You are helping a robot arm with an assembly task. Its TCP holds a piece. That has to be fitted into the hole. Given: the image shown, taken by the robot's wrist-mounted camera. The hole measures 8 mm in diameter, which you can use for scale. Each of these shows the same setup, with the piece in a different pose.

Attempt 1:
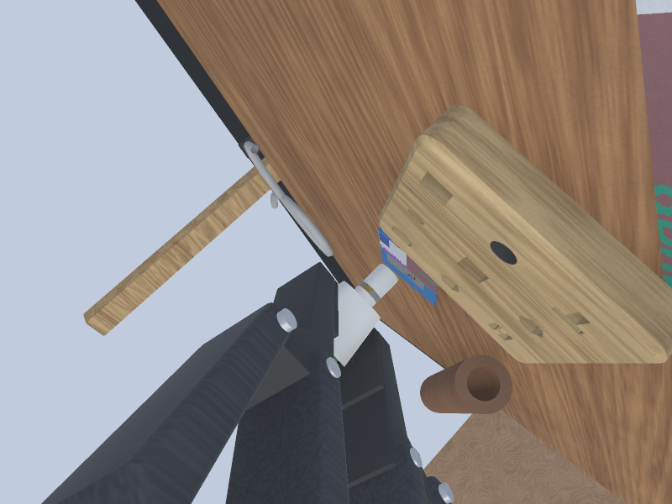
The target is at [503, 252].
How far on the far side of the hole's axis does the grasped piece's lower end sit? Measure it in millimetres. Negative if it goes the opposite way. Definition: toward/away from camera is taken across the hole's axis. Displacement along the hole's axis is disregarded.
26.9
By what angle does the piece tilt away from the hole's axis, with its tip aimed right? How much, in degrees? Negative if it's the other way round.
0

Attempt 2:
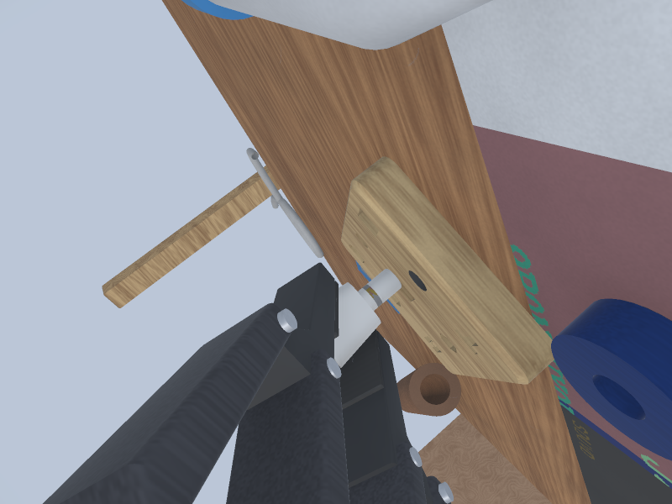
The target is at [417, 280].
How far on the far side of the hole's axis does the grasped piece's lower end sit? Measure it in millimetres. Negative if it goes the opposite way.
0.8
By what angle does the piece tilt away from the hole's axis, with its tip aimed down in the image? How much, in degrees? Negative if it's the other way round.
0

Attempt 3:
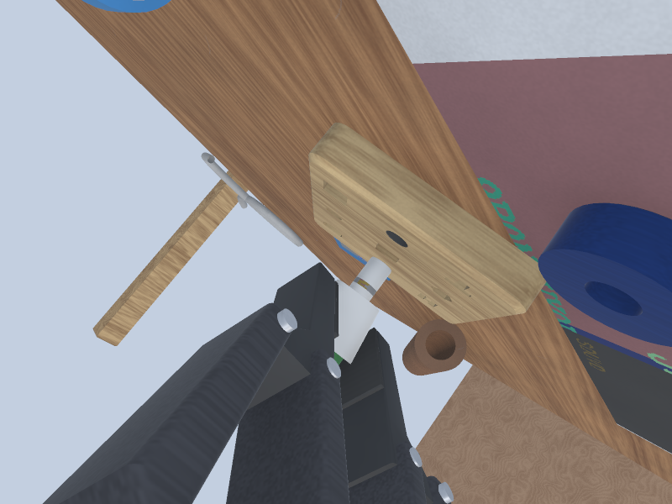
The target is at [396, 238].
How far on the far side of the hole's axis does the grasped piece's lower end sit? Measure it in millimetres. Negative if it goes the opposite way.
3.2
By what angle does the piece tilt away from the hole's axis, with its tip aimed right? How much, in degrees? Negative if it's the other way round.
0
